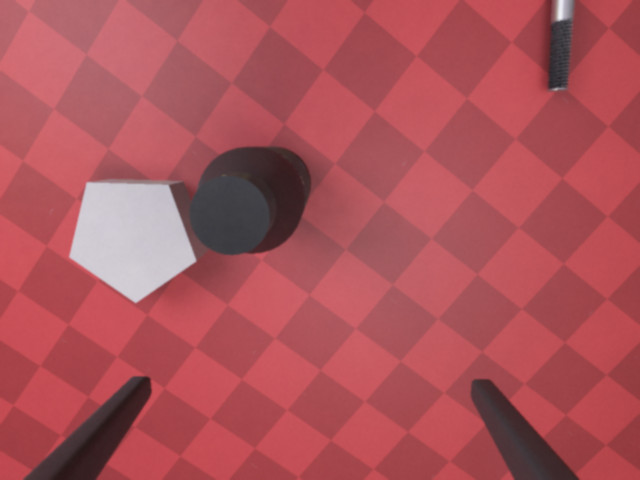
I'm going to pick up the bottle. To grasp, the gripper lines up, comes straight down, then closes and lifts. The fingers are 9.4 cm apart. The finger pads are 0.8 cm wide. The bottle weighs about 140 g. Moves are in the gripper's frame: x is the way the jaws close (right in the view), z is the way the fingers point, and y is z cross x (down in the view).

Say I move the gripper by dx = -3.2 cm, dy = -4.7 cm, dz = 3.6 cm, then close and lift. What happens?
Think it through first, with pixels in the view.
Open fingertips: [91, 208] and [355, 209]
Their height above the table: 12.9 cm
Way in: clear.
The fingers overlap it by 0.4 cm from their tips.
Width at the pads: 2.7 cm
Once gripped, the pads press on it head-on.
Weight: about 140 g
Center of mass: [261, 193], 0.2 cm horizontally from the middle of where it's gripped
The pads can hold that.
Answer: It's held firmly, and lifts cleanly.
